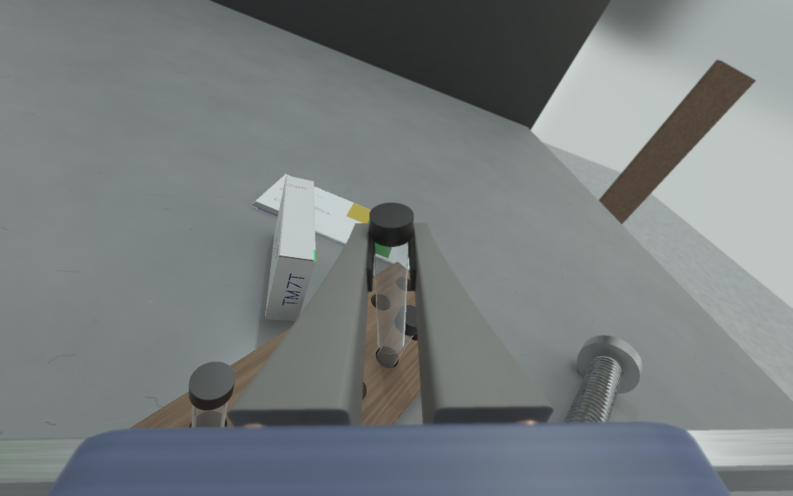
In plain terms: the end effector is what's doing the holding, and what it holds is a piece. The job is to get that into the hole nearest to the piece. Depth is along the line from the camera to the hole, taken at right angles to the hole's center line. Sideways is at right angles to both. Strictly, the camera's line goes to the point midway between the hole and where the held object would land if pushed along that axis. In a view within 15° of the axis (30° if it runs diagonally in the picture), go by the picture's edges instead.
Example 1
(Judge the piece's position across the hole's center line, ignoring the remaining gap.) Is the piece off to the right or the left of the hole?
It's off to the right.

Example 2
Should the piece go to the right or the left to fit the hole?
It should go to the left.

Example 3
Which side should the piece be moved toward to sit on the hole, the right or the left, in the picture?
left

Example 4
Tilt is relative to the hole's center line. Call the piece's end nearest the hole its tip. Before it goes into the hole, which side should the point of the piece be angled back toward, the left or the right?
It should be angled back toward the left.

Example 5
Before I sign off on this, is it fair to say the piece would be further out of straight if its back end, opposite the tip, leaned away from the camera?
No
